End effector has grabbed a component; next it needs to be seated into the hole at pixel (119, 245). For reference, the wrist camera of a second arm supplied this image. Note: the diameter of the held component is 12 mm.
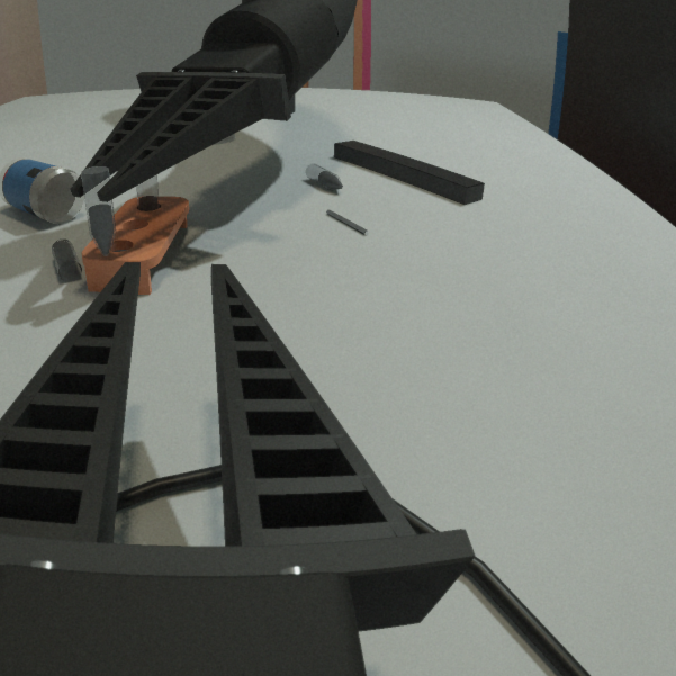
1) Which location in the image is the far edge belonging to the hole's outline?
(118, 240)
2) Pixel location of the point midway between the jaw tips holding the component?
(88, 195)
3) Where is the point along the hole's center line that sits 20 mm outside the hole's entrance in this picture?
(114, 206)
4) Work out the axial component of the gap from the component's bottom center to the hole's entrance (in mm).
1.3
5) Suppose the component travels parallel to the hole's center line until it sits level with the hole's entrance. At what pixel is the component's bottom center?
(106, 257)
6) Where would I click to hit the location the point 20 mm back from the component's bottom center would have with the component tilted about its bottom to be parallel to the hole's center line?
(100, 213)
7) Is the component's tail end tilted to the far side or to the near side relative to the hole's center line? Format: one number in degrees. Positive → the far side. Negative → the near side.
0
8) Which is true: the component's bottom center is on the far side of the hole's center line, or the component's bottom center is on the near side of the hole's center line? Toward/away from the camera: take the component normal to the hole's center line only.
Near side
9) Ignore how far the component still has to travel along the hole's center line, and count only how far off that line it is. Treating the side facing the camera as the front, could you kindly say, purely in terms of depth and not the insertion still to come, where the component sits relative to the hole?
In front of it
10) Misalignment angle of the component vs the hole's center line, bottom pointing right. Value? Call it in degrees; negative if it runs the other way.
0
